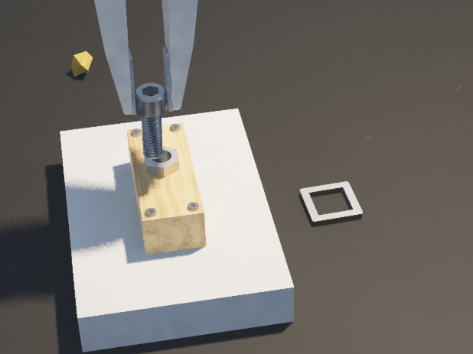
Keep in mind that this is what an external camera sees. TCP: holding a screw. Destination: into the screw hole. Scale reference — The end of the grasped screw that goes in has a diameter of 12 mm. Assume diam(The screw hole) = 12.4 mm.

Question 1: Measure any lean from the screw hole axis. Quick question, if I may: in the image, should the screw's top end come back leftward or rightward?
It should come back 2° leftward.

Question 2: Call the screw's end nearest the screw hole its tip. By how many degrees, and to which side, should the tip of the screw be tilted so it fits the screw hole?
2° to the right

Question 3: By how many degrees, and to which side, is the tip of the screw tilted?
2° to the left

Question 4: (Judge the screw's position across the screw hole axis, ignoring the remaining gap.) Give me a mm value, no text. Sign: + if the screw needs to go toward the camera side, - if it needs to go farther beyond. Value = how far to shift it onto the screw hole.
-6.7

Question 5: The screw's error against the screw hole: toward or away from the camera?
Toward

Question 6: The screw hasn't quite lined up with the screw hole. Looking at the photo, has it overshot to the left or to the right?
It has overshot to the left.

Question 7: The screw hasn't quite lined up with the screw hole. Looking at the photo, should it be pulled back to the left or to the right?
It should be pulled back to the right.

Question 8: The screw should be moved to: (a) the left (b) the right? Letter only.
b
